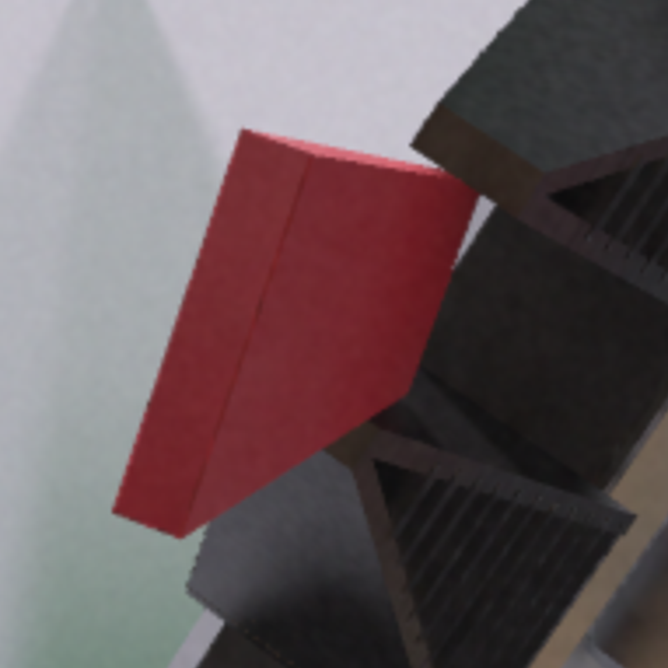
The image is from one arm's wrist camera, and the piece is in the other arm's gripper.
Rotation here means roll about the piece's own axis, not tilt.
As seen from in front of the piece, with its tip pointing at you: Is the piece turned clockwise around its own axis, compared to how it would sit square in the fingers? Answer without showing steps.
No

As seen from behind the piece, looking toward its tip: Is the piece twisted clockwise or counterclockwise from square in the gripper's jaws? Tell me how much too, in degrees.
Clockwise, 13°

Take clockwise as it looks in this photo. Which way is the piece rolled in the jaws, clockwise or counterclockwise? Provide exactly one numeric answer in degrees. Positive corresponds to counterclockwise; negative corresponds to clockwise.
13
